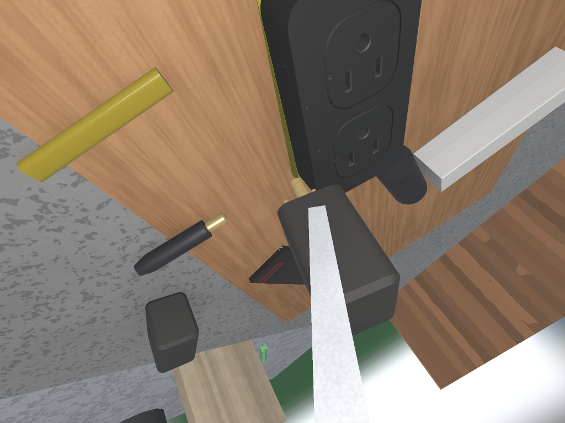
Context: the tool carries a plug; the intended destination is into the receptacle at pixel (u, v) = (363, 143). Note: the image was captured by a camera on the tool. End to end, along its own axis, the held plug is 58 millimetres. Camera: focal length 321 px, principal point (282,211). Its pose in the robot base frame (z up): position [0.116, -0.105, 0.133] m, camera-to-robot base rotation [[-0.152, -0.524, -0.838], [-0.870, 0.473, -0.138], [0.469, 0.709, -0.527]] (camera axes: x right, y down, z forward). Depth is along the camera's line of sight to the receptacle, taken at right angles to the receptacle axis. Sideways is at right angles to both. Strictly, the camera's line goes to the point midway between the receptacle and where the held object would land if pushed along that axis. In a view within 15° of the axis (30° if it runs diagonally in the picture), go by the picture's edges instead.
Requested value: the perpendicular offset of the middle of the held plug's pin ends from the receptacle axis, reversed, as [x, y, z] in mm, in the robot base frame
[4.5, -34.4, -0.5]
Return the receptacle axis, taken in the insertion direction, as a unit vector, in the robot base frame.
[-0.10, 0.00, -0.99]
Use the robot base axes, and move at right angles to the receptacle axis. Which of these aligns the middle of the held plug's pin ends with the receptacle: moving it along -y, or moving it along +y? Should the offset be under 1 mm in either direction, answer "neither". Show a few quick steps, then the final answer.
Move right ≈ 33.2 mm, along [0.42, -0.91, -0.04]
Move farther from the camera ≈ 10.3 mm, along [-0.90, -0.42, 0.09]
y: 33.2 × -0.91 + 10.3 × -0.42 = -34.5 mm
Final answer: -y
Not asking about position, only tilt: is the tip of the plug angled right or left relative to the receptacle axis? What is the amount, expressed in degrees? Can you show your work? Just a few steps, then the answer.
Tip at (298,191)
50 mm back along its center line: (352,293)
If it were straight, that would be at (372,285)
The difference has a component of 18.1 px left
At about 3.07 px/mm, that's 18.1 / 3.07 = 5.9 mm
Its back end leans asin(5.9 / 50) = 7° that way, so its tip points right
Final answer: Right, 7°
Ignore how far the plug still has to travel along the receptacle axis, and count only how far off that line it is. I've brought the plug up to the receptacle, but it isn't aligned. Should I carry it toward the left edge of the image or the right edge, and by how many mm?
The right edge, 33.2 mm
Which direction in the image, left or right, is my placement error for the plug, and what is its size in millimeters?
Left, 33.2 mm
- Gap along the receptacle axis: 2.2 mm
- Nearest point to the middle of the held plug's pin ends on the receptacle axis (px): (366,146)
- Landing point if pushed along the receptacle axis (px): (295,188)
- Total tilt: 8°
